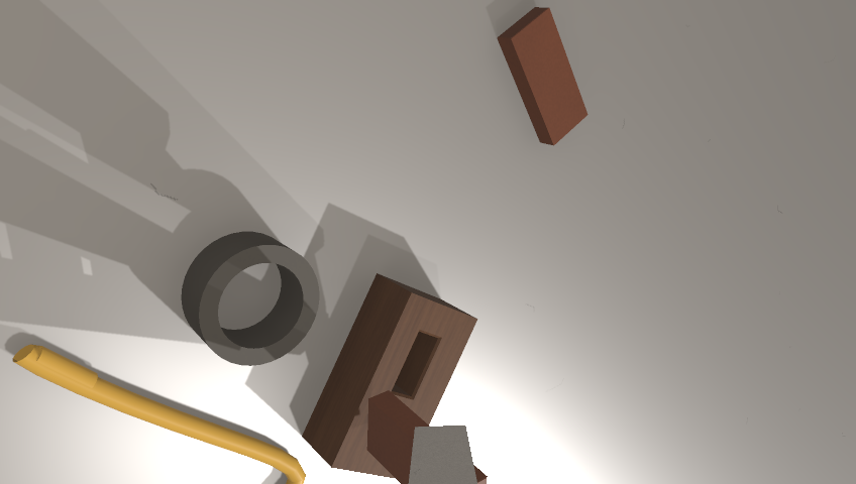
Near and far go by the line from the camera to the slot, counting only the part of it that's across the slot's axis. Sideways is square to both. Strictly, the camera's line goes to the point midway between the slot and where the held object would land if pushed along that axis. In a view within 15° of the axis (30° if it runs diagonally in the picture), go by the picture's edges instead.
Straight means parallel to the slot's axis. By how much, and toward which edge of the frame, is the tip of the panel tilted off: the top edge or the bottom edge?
3° toward the top edge

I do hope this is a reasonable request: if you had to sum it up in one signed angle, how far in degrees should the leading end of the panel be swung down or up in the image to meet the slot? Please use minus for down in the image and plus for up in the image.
-3°

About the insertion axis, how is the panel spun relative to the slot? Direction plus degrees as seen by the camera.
CCW 32°

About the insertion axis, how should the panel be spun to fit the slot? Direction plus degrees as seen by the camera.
CW 32°

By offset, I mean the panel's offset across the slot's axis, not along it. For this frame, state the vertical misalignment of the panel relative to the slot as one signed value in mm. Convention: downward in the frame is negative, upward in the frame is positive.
-18.5 mm

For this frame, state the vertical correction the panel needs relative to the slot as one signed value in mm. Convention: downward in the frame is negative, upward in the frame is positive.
+18.5 mm

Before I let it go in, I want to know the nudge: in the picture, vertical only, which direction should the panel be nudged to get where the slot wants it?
Up

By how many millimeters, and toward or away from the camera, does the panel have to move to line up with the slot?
6.0 mm away from the camera.

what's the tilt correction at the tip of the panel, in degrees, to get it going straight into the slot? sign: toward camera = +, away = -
-8°

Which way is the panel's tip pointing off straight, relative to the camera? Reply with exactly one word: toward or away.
toward
